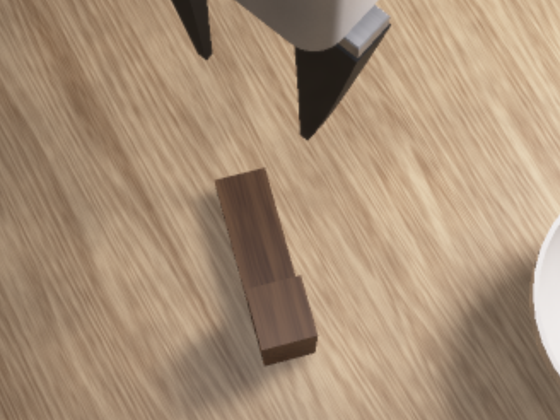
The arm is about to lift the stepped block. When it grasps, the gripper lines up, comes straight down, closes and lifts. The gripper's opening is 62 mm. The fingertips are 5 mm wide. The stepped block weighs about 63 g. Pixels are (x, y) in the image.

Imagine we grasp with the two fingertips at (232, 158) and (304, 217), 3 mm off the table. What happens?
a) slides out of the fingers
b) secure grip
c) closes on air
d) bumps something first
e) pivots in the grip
a
